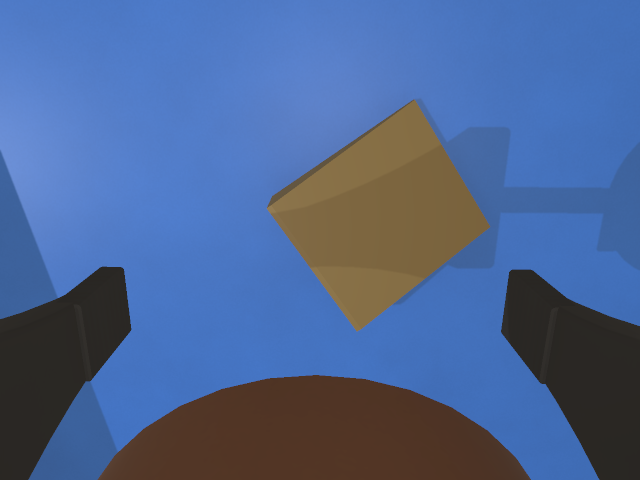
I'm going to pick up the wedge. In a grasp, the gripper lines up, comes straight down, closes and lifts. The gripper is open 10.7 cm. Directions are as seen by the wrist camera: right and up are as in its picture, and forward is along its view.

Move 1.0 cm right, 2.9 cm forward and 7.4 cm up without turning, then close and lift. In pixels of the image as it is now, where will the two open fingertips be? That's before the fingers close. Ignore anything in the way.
(191, 76) and (499, 79)

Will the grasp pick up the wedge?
No.

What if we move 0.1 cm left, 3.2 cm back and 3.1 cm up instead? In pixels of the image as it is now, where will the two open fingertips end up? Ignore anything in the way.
(60, 174) and (556, 178)

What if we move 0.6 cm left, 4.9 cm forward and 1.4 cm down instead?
(165, 320) and (440, 322)

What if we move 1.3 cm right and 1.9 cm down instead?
(174, 366) and (549, 368)

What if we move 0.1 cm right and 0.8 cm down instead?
(131, 328) and (507, 330)

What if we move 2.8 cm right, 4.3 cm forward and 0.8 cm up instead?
(250, 263) and (533, 265)

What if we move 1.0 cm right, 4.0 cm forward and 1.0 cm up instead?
(198, 257) and (487, 260)
